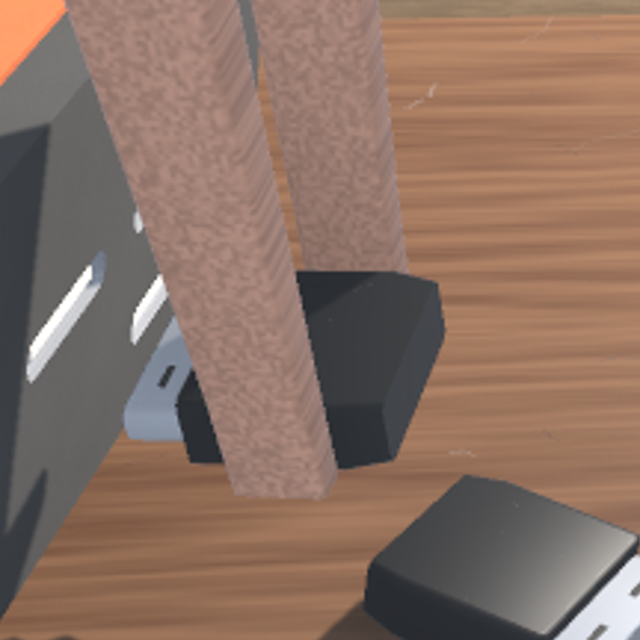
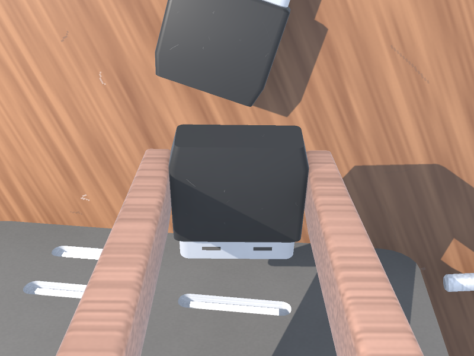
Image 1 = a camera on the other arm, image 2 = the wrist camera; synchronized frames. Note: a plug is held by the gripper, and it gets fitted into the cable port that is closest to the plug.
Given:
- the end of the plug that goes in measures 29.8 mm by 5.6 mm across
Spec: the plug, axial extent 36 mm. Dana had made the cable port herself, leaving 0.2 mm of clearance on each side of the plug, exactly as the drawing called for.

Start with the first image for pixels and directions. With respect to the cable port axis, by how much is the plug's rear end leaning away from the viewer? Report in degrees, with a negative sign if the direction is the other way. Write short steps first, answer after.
If it were straight, the plug would be seen about 75° from end-on
It's seen about 68° from end-on
Its rear end leans 75 - 68 = 7° toward the viewer, so its leading end points away from the viewer
Answer: -7
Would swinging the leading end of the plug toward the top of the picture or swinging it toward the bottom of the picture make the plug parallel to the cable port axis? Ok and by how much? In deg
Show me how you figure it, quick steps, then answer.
Leading end at (160, 363)
30 mm back along its center line: (370, 368)
If it were straight, that would be at (372, 408)
The difference has a component of 38.7 px toward the top of the picture
At about 7.56 px/mm, that's 38.7 / 7.56 = 5.1 mm
Its rear end leans asin(5.1 / 30) = 10° that way, so its leading end points toward the bottom of the picture
Answer: 10° up
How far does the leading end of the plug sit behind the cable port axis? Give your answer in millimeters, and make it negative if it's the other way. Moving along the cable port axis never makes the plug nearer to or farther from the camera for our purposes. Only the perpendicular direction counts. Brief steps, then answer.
The first image: leading end at (160, 363), cable port at (67, 314)
The second image: leading end at (236, 251), cable port at (234, 304)
Let g be the gap along the axis, d the offset away from the first image's camera, and s the offset downward in the first image
s ≈ 3.9 mm
In the first image it looks 13.7 mm out along the axis: 0.96 g + 0.29 d = 13.7
In the second image it looks 0.3 mm across the axis (right is positive): -0.78 d + 0.63 s = 0.3
Solving: g = 13.4 mm, d = 2.8 mm
Answer: +2.8
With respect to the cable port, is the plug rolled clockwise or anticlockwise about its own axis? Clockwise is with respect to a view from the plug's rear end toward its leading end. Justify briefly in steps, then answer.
Across its leading end, its midline runs from (155, 346) to (164, 379)
Matched to the cable port, that would run from (156, 345) to (163, 381)
So it's rolled about 7° anticlockwise
Answer: anticlockwise
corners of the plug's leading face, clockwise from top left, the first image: (189, 283), (197, 316), (129, 446), (119, 413)
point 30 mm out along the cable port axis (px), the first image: (277, 358)
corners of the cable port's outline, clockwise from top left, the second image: (181, 292), (291, 302), (290, 316), (176, 306)
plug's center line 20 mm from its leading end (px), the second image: (238, 192)
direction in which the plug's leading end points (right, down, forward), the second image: [-0.02, 0.80, 0.60]
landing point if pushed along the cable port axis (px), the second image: (235, 293)
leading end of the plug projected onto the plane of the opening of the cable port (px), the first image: (67, 343)
